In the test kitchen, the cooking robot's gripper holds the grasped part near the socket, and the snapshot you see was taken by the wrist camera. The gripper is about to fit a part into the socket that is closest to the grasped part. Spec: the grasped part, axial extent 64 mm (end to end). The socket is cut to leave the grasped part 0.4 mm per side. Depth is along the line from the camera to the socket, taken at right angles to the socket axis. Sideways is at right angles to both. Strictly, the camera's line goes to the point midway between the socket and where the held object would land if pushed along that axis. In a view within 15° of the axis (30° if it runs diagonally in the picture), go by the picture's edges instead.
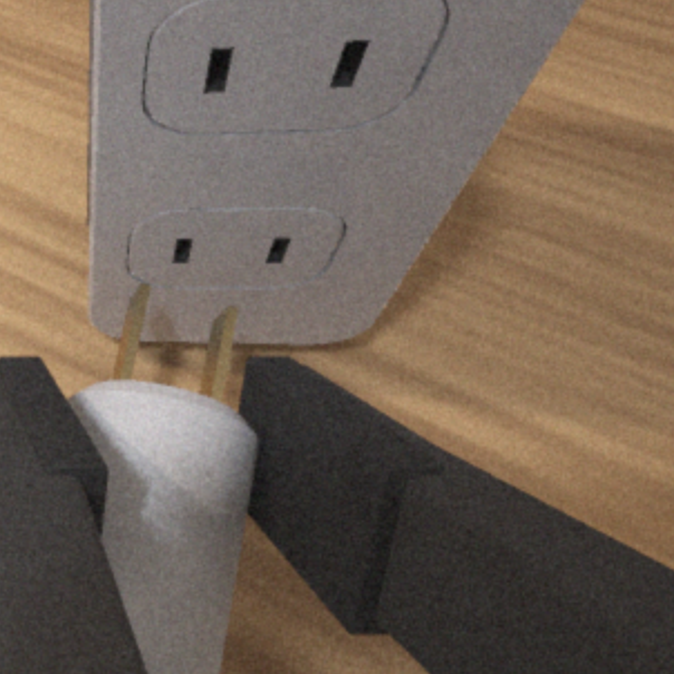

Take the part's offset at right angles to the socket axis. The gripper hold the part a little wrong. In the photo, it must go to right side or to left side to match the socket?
Right side
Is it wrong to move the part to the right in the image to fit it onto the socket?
No
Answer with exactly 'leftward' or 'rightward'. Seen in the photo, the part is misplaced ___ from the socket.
leftward
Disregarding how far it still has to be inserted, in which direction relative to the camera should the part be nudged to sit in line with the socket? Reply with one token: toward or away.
toward
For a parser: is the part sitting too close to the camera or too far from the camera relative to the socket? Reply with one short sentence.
It is too far from the camera.
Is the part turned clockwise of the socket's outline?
Yes.
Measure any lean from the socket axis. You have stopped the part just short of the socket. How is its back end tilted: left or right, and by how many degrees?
Left, 11°
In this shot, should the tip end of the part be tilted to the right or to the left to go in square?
It should be tilted to the left.
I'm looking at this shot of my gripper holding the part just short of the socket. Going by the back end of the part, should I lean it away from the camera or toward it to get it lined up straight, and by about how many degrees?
Toward the camera, 3°
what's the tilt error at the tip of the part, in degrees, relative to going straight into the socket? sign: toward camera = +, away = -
+3°
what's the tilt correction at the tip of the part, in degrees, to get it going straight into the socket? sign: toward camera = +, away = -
-3°
